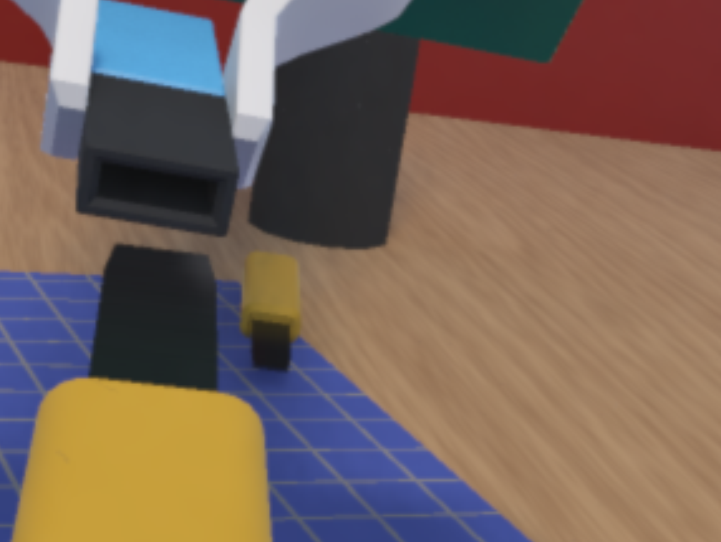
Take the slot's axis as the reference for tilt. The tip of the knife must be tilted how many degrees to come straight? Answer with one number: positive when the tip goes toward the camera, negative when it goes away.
+3°
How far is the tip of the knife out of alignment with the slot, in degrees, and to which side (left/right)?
3 degrees, right
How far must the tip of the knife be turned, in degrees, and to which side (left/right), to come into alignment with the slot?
3 degrees, left
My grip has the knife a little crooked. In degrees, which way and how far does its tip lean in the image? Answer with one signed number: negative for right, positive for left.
-3°
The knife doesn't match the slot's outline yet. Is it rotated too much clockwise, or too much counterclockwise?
It's rotated too much counterclockwise.
